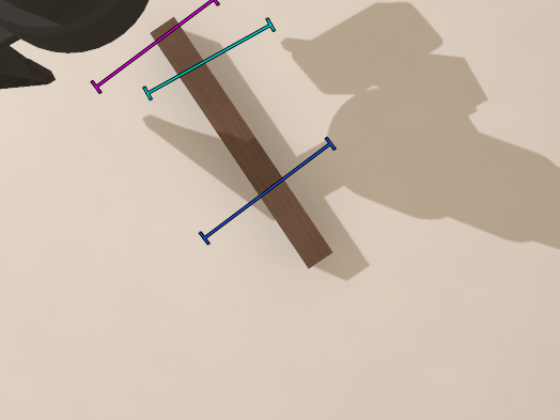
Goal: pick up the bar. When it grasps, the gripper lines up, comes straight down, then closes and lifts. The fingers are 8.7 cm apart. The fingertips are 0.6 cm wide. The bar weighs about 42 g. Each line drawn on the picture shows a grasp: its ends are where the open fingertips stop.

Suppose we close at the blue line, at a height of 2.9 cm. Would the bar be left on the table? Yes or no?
Yes
